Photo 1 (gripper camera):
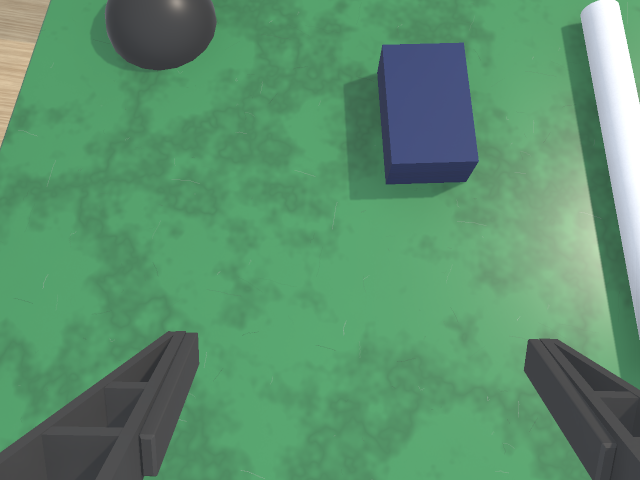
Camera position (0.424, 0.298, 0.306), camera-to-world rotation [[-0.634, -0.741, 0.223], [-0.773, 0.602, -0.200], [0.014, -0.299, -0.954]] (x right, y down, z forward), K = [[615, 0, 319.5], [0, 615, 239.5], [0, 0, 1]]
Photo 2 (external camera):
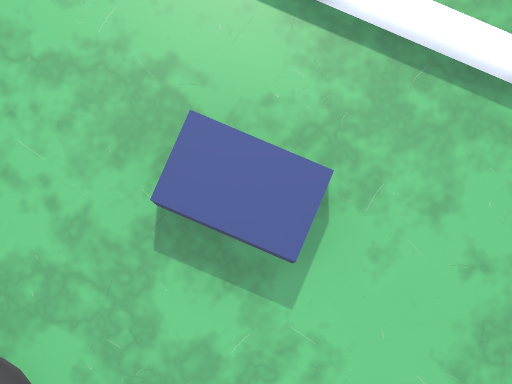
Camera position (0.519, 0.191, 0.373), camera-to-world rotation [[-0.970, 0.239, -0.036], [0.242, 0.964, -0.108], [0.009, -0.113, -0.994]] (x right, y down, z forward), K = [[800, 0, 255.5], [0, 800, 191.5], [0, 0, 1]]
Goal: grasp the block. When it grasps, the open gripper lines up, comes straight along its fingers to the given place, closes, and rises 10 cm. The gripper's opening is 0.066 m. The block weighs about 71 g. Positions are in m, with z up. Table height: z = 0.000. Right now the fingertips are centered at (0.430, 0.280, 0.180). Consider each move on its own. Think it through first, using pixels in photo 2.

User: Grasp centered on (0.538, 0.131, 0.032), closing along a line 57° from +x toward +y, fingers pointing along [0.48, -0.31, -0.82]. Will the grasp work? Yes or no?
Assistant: Open fingertips: (148, 231) and (199, 87)
Their height above the table: 0.032 m
Way in: clear.
Between the pads: nothing. They close 0.005 m short of it.
Answer: No

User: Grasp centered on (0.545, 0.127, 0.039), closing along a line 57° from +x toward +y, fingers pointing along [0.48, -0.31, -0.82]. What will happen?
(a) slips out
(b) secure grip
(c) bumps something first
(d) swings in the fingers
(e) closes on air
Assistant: Open fingertips: (126, 224) and (178, 77)
Their height above the table: 0.039 m
Way in: clear.
Between the pads: nothing. They close 0.018 m to the side of it.
Answer: e

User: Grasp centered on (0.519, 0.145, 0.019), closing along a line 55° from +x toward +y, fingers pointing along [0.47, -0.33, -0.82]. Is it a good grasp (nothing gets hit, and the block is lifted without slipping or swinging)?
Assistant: Open fingertips: (198, 251) and (251, 114)
Their height above the table: 0.019 m
Way in: clear.
The fingers overlap it by 0.011 m from their tips.
Width at the pads: 0.043 m
Once gripped, the pads press on it head-on.
Weight: about 71 g
Center of mass: (242, 188)
The pads can hold that.
Answer: Yes

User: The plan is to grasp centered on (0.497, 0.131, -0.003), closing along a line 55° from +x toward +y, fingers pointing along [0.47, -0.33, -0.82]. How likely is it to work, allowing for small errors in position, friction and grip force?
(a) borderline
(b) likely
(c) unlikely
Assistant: Open fingertips: (240, 213) and (289, 85)
Their height above the table: -0.003 m
Way in: a finger hits the block at (288, 237).
Answer: c
